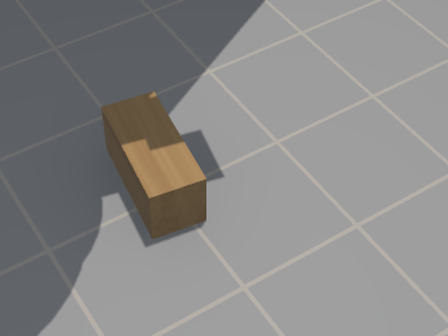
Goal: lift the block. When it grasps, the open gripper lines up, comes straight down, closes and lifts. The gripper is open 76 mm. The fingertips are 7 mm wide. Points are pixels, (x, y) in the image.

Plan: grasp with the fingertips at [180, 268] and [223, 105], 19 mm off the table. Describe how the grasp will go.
A finger catches its edge, and pushes it aside.
